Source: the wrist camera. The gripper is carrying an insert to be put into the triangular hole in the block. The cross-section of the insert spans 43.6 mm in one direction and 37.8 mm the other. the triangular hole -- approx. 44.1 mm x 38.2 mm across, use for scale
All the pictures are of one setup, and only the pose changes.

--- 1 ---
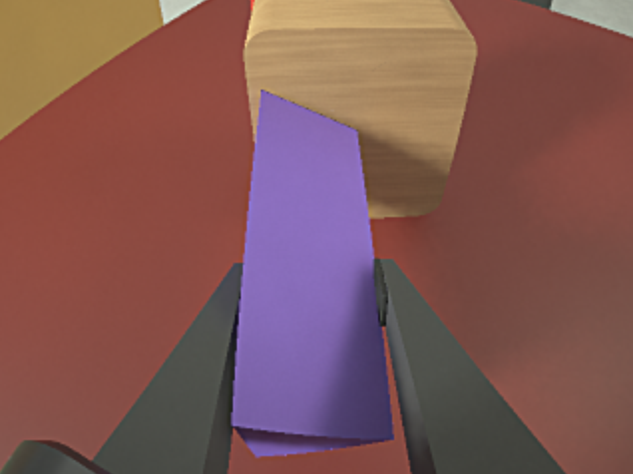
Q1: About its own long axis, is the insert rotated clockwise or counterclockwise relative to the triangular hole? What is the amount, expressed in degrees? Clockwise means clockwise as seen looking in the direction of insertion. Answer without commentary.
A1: 0.0 degrees
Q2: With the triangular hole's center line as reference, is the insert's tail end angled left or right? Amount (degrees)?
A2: 0.0 degrees
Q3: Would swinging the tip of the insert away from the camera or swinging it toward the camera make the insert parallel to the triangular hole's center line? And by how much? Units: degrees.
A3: 0.0 degrees
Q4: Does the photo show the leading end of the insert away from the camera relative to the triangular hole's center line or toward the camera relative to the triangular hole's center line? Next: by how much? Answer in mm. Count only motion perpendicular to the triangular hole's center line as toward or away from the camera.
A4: 0.0 mm
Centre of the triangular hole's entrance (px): (296, 131)
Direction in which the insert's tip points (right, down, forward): [-0.02, -0.66, 0.76]

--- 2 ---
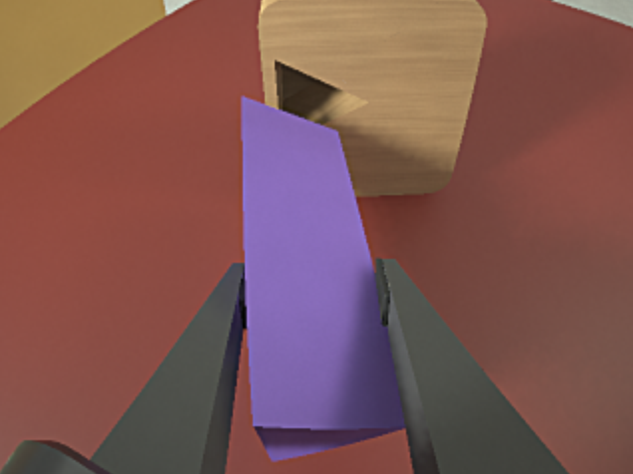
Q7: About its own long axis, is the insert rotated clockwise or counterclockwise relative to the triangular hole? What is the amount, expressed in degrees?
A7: 0.0 degrees
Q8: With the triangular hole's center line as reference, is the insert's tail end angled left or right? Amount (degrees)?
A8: Right, 5.8 degrees
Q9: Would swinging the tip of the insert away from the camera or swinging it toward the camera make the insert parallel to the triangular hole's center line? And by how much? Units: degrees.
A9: Toward, 1.9 degrees
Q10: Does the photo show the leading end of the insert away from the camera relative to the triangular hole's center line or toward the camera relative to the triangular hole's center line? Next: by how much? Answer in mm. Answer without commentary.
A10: Away, 11.1 mm
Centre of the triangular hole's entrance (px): (308, 104)
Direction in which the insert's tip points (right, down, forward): [-0.12, -0.63, 0.77]

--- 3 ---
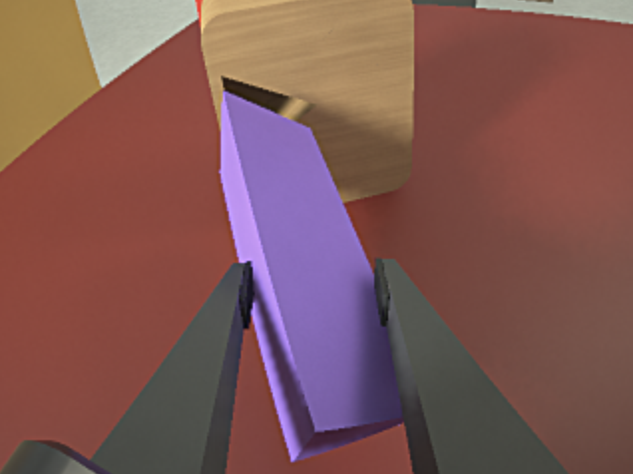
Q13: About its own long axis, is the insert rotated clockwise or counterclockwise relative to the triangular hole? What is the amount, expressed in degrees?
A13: Clockwise, 12.0 degrees
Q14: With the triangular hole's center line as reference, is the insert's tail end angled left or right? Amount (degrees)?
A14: Right, 2.4 degrees
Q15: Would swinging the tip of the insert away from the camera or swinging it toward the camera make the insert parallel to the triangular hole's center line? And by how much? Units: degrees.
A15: Away, 10.9 degrees
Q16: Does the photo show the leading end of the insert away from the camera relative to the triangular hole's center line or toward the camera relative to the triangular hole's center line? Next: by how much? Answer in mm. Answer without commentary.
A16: Away, 0.9 mm
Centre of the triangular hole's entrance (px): (260, 116)
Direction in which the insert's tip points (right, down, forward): [-0.28, -0.65, 0.71]

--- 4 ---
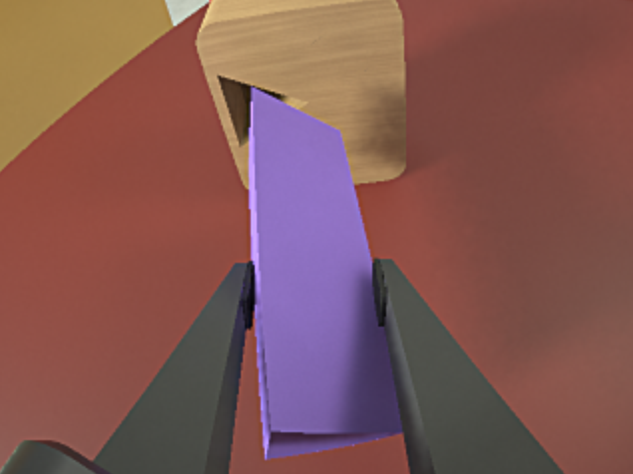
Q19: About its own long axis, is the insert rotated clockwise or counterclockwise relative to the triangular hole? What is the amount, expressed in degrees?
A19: Clockwise, 14.8 degrees
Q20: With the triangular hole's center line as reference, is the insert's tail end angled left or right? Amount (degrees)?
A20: Right, 5.6 degrees
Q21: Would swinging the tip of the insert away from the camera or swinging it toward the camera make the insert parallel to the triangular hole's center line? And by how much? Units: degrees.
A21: Away, 0.3 degrees
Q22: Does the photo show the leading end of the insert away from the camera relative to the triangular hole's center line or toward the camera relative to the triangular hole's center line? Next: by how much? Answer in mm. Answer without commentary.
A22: Toward, 10.2 mm
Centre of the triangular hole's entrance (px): (255, 109)
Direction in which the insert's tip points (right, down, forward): [-0.11, -0.66, 0.74]

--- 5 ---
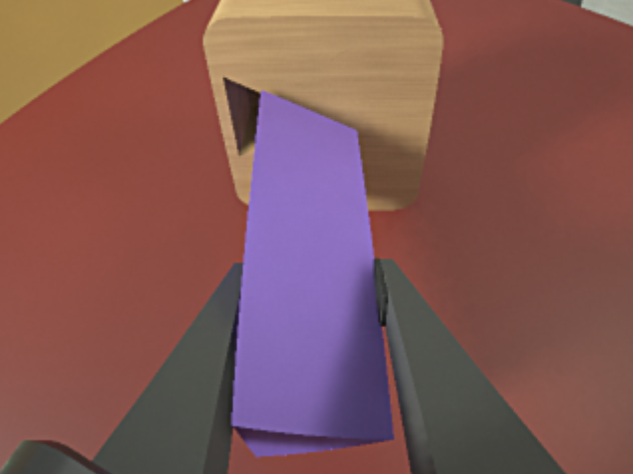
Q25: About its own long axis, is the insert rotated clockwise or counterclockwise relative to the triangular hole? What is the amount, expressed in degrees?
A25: Clockwise, 1.3 degrees
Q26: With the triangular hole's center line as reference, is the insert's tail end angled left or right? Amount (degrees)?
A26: Right, 4.0 degrees
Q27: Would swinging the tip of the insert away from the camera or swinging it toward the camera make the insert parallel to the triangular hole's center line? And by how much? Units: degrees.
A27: Toward, 2.4 degrees
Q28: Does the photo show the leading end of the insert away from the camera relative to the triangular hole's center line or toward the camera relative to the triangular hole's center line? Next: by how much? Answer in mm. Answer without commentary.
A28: Away, 1.8 mm
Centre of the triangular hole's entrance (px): (260, 119)
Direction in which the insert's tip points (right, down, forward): [-0.02, -0.66, 0.76]

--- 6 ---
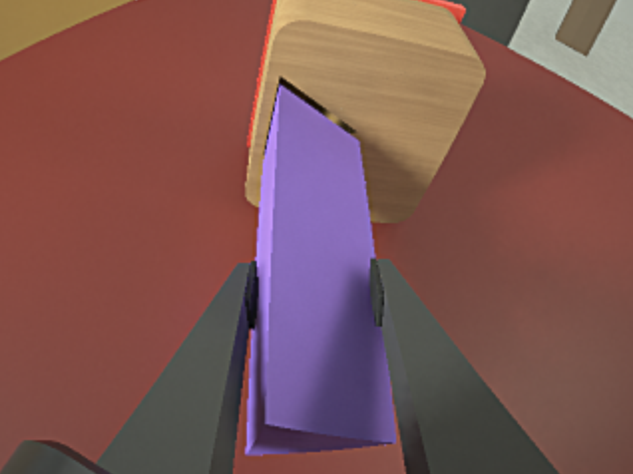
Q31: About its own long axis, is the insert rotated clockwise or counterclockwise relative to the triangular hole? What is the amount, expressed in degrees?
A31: 0.0 degrees
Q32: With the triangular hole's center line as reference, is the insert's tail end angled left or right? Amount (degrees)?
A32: Right, 0.1 degrees
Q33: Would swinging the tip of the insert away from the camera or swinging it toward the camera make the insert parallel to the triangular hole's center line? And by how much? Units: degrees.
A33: Toward, 0.1 degrees
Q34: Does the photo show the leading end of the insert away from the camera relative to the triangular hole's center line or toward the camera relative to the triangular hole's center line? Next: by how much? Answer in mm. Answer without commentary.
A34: Away, 0.1 mm
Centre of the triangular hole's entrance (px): (300, 122)
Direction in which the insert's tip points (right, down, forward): [-0.02, -0.65, 0.76]

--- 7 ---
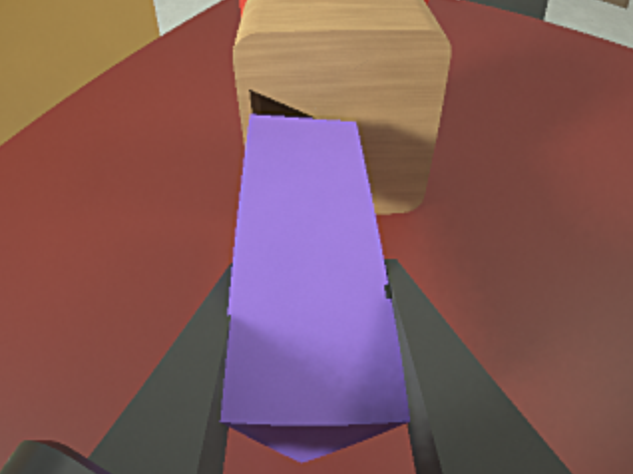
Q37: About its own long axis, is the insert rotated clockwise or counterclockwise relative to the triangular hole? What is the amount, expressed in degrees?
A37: Counterclockwise, 22.4 degrees
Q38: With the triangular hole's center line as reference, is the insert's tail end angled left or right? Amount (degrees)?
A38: Right, 0.6 degrees
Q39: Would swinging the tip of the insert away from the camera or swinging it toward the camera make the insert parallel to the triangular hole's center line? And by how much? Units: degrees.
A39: Toward, 3.0 degrees
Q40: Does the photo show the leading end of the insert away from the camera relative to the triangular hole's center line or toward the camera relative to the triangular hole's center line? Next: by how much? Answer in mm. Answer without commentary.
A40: Toward, 0.9 mm
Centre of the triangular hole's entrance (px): (282, 129)
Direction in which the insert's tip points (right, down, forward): [-0.04, -0.59, 0.81]

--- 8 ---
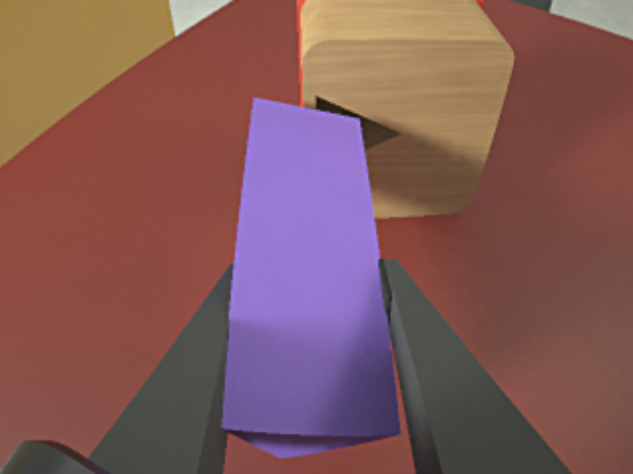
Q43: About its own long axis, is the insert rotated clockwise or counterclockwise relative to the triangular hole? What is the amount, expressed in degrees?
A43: Counterclockwise, 13.8 degrees
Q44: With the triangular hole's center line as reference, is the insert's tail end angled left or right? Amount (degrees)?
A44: Left, 0.5 degrees
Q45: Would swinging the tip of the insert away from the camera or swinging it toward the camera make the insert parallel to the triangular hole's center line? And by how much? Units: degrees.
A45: Away, 0.2 degrees
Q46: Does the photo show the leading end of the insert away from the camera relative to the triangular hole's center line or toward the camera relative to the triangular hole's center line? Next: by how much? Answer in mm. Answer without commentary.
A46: Toward, 9.6 mm
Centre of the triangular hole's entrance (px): (345, 135)
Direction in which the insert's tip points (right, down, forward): [-0.02, -0.66, 0.76]
